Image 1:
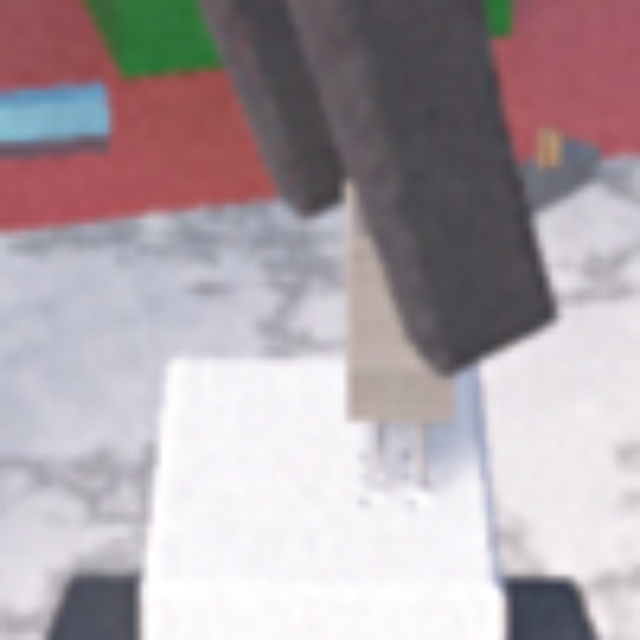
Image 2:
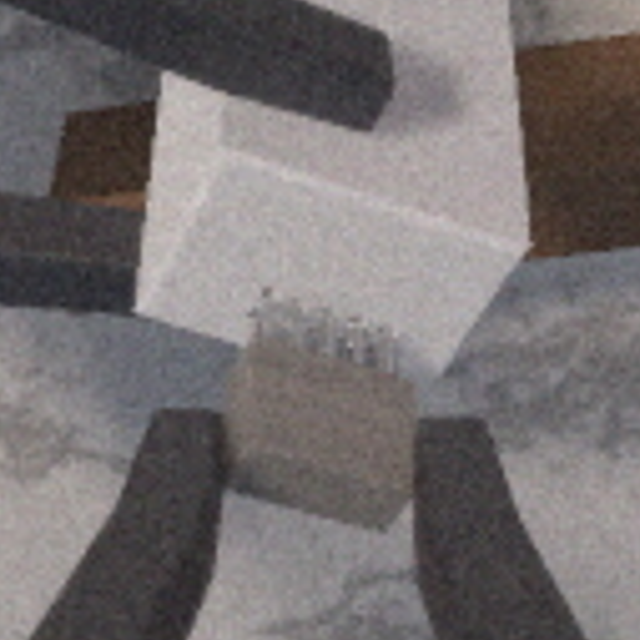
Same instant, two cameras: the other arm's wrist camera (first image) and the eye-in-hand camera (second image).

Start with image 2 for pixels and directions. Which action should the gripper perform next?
It's lined up and straight, so guide it straight in.
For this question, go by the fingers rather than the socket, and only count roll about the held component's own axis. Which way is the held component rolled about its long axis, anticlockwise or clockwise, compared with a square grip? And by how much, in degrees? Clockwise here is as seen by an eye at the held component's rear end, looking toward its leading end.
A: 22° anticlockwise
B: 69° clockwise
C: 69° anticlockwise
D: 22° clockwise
D
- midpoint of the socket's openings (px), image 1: (393, 454)
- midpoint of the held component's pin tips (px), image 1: (393, 441)
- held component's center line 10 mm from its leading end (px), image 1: (397, 330)
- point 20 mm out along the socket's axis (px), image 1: (398, 228)
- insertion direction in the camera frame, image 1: [0.03, 0.88, 0.48]
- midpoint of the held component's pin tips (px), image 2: (322, 331)
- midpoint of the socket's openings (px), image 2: (323, 323)
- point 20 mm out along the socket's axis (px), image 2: (319, 463)
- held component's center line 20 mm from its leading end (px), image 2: (318, 473)
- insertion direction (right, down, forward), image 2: [0.06, -0.69, 0.72]
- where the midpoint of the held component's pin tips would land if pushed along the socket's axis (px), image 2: (322, 323)
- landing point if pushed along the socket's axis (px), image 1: (393, 454)
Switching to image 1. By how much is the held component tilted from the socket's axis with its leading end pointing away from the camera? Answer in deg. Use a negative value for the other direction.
0
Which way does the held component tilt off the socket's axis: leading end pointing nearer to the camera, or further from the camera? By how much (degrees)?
0°
